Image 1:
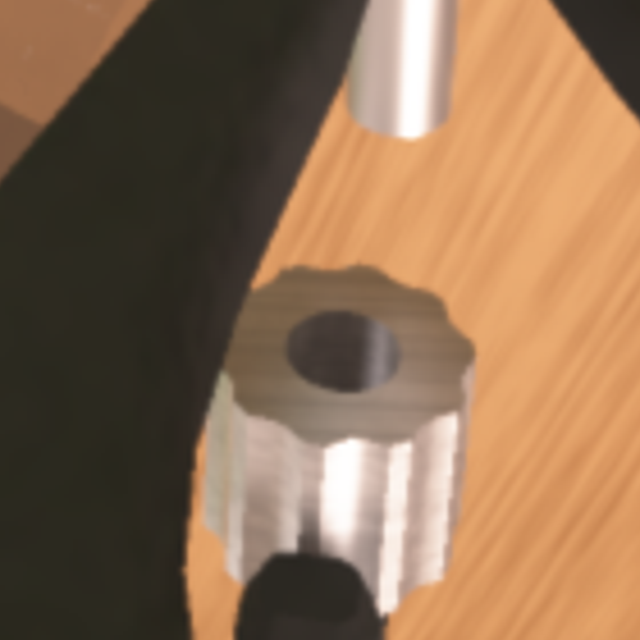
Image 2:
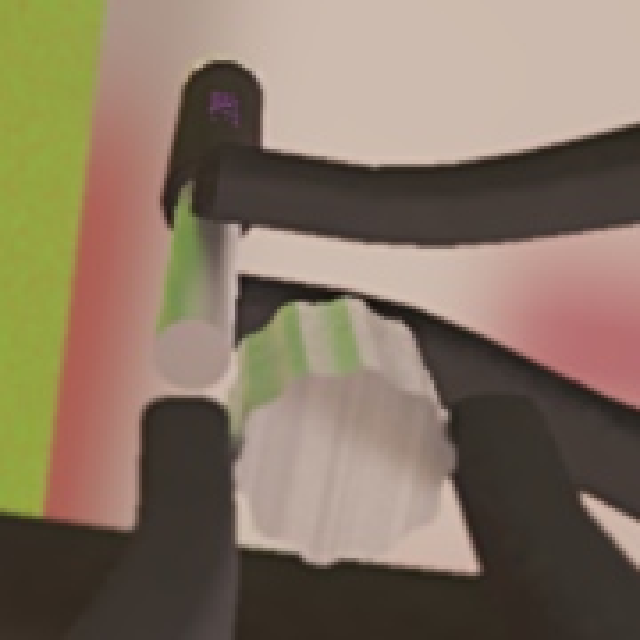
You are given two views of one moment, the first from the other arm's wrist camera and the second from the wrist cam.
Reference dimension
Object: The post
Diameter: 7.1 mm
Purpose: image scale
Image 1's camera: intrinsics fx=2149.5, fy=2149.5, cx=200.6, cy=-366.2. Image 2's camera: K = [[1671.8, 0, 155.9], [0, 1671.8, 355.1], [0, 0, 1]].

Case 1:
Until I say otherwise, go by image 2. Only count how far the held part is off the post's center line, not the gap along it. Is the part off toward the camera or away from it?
toward
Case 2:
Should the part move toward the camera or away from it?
away
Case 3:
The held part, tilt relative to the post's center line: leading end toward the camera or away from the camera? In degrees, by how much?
1° away
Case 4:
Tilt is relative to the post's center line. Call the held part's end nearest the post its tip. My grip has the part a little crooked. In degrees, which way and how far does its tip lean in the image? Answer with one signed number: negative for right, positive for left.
4°
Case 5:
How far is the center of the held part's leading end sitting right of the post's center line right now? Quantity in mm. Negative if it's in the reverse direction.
+12
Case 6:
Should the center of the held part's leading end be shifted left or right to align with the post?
left
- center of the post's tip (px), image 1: (398, 101)
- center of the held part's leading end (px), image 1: (343, 350)
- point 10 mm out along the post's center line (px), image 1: (392, 218)
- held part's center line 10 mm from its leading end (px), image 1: (334, 470)
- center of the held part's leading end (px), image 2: (327, 390)
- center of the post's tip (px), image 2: (191, 355)
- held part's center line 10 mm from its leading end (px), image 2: (338, 445)
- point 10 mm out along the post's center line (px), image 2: (185, 405)
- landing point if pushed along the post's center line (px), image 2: (324, 337)
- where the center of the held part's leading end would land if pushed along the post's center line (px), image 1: (348, 220)
